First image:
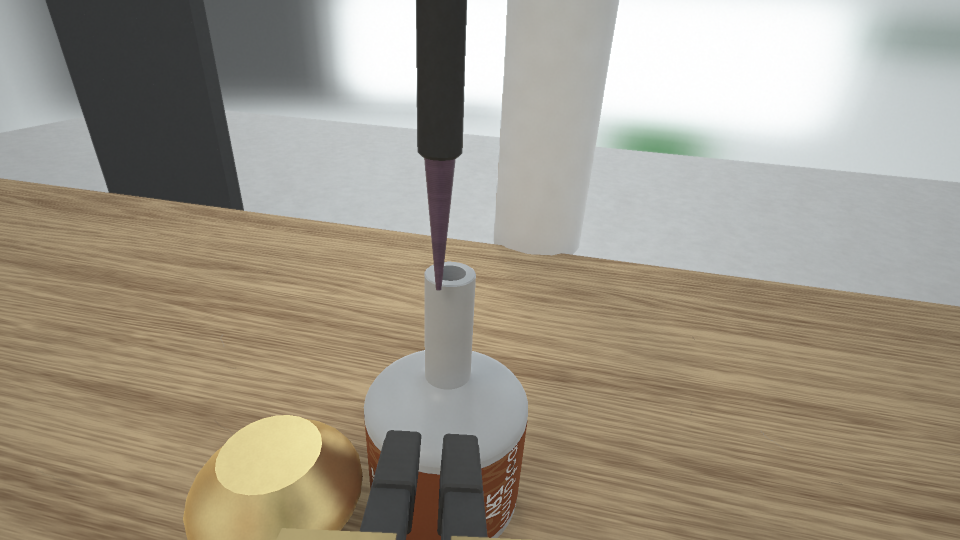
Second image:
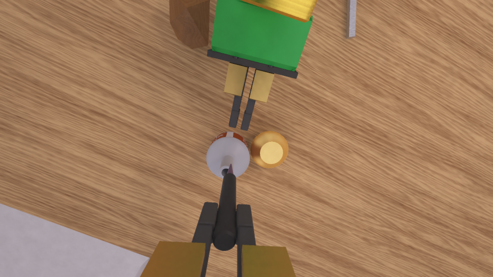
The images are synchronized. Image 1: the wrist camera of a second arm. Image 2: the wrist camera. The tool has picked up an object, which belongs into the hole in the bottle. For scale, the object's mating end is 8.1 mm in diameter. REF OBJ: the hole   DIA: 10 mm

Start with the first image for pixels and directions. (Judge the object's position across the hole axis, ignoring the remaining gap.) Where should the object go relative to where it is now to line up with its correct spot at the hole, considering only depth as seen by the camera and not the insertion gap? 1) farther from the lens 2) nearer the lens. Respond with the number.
1
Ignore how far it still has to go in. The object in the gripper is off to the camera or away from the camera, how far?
To the camera, 10.4 mm.
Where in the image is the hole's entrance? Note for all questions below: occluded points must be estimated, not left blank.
(450, 272)
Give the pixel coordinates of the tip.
(438, 289)
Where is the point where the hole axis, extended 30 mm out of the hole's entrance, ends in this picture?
(452, 180)
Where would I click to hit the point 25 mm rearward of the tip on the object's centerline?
(439, 209)
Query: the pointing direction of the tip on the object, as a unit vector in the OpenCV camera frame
[-0.05, 0.88, 0.48]
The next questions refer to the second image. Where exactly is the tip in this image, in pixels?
(230, 164)
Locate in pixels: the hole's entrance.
(226, 172)
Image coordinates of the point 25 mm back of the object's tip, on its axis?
(230, 172)
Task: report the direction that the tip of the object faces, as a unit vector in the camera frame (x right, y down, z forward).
[-0.05, -0.19, 0.98]
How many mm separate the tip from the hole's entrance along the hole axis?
0.2 mm
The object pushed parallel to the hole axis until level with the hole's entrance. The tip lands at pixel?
(230, 164)
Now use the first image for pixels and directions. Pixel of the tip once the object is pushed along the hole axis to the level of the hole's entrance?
(438, 289)
